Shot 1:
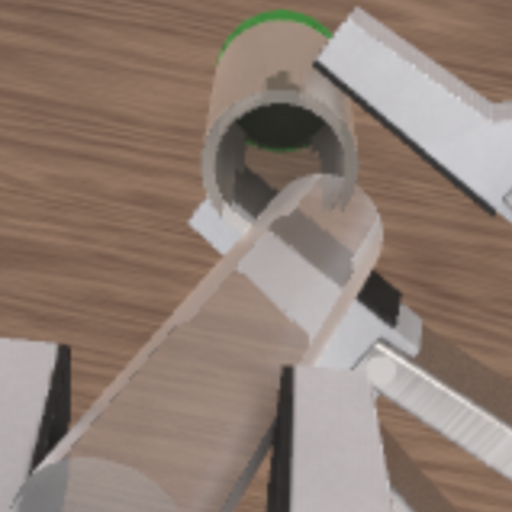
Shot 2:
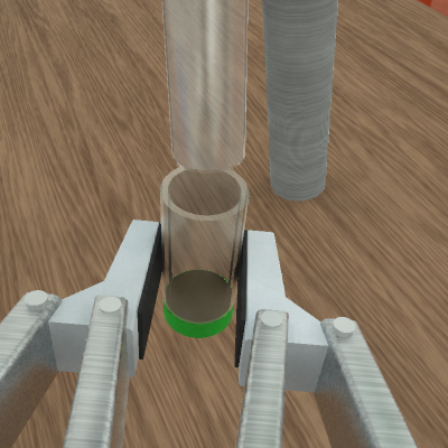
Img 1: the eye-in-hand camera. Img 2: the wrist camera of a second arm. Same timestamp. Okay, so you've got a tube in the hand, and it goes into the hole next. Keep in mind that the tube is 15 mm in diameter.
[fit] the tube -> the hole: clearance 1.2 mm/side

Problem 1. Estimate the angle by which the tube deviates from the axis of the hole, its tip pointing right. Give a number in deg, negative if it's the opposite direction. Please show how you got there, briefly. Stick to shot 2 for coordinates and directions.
Tip at (208, 159)
20 mm back along its center line: (206, 57)
If it were straight, that would be at (214, 67)
The difference has a component of 8.5 px left
At about 5.5 px/mm, that's 8.5 / 5.5 = 1.5 mm
Its rear end leans asin(1.5 / 20) = 4° that way, so its tip points right
Answer: 4
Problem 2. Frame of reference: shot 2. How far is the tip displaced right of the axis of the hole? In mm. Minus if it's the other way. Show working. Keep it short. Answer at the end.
Tip at (208, 159), hole at (204, 190)
Gap along the axis ≈ 14.1 mm
Pushed straight in, it lands at (205, 209)
Its miss has a component of 2.1 px right
Scale that way ≈ 4.31 px/mm
Offset = 2.1 / 4.31 = 0.5 mm
Answer: 0.5
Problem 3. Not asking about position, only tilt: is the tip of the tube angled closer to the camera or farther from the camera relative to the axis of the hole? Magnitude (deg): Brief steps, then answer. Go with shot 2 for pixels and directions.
If it were straight, the tube would be seen about 54° from end-on
It's seen about 66° from end-on
Its rear end leans 66 - 54 = 12° farther from the camera, so its tip points closer to the camera
Answer: Closer, 12°
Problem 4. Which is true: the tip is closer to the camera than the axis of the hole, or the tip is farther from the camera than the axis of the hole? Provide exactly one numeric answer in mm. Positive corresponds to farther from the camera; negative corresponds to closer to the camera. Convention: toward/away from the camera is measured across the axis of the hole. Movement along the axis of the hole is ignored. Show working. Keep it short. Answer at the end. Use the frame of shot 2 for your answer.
Shot 2: tip at (208, 159), hole at (204, 190)
Shot 1: tip at (325, 230), hole at (279, 167)
Let g be the gap along the axis, d the offset away from shot 2's camera, and s the offset to the right in shot 2
s ≈ 0.5 mm
In shot 2 it looks 6.5 mm out along the axis: 0.77 g + 0.64 d = 6.5
In shot 1 it looks 5.9 mm across the axis (right is positive): -0.82 d + 0.57 s = 5.9
Solving: g = 14.1 mm, d = -6.8 mm
Answer: -6.8
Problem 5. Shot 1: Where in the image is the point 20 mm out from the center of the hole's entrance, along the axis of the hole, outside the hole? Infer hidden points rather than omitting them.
(278, 219)
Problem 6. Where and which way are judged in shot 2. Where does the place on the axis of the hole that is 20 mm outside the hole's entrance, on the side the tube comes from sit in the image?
(209, 115)
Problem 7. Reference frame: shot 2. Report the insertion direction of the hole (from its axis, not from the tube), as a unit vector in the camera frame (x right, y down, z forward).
[-0.07, 0.66, 0.74]
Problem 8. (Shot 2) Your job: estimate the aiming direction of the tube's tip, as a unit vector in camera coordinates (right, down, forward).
[0.00, 0.81, 0.58]
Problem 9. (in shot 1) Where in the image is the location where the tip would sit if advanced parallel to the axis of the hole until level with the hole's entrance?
(323, 193)
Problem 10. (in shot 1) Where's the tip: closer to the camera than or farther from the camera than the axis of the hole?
Farther
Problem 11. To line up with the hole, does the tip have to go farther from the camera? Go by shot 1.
No
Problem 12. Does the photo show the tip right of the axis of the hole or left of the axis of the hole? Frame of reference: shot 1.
Right
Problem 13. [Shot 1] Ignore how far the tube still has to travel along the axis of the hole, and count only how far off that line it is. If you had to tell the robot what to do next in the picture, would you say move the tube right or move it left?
I'd say move it left.
